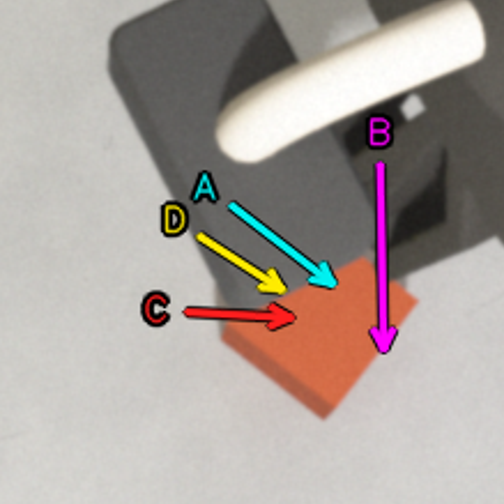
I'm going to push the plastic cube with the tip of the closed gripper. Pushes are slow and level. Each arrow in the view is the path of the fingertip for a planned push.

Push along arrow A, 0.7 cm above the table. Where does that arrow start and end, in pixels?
From [232, 206] to [331, 283]

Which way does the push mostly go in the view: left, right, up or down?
right

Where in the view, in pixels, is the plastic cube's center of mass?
[317, 321]

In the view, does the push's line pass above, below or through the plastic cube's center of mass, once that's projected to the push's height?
Above it

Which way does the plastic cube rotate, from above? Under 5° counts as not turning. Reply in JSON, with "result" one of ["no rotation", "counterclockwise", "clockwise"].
{"result": "clockwise"}
